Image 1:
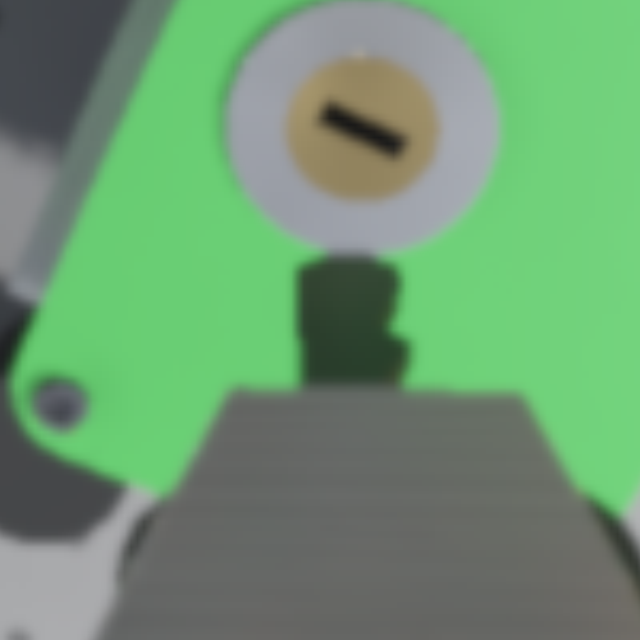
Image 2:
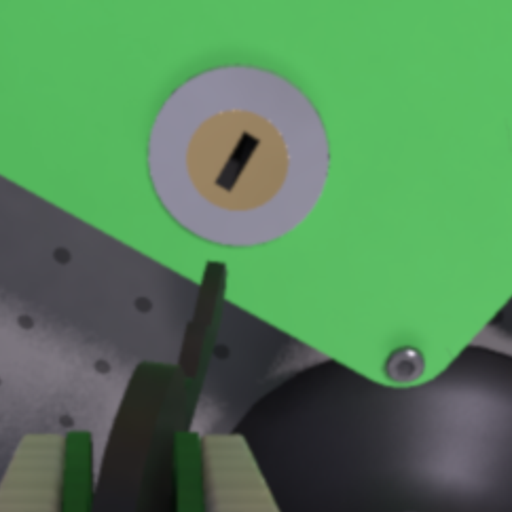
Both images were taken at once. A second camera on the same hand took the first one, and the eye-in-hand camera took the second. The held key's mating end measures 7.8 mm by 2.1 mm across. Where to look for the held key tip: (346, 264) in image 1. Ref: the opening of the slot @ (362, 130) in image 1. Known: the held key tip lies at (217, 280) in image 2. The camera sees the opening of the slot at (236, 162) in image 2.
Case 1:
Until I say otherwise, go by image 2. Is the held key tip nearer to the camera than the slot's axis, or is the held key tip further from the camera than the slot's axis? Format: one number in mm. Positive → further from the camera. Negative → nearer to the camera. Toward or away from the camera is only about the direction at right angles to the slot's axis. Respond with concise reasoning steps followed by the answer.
Image 2: tip at (217, 280), slot at (236, 162)
Image 1: tip at (346, 264), slot at (362, 130)
Let g be the gap along the axis, d the offset away from image 2's camera, and s the offset to the right in image 2
s ≈ 2.1 mm
In image 2 it looks 12.7 mm out along the axis: 0.43 g + 0.9 d - 0.02 s = 12.7
In image 1 it looks -1.0 mm across the axis (right is positive): -0.98 d - 0.22 s = -1.0
Solving: g = 28.5 mm, d = 0.5 mm
Final answer: 0.5
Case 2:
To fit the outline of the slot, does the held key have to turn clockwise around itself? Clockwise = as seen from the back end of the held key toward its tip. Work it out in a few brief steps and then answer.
Across its tip, its midline runs from (208, 279) to (226, 281)
Matched to the slot, that would run from (210, 275) to (225, 284)
So it's rolled about 25° anticlockwise
Final answer: yes
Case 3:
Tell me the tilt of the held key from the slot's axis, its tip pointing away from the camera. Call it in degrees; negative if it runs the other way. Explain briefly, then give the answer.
If it were straight, the held key would be seen about 31° from end-on
It's seen about 28° from end-on
Its back end leans 31 - 28 = 3° nearer to the camera, so its tip points further from the camera
Final answer: 3
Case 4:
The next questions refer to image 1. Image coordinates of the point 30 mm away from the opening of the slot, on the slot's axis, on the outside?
(360, 247)
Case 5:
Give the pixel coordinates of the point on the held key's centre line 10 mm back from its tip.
(352, 317)
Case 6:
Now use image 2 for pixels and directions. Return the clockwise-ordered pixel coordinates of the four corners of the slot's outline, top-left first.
(244, 130), (260, 140), (230, 192), (214, 183)
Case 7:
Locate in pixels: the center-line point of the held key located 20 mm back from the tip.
(189, 372)
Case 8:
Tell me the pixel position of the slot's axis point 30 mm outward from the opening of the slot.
(199, 277)
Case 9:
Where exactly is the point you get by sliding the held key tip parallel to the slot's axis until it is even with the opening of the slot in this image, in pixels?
(250, 171)
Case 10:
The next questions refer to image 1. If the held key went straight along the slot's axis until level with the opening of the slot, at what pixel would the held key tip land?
(350, 150)
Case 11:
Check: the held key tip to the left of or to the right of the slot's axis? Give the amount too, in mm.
1.0 mm left
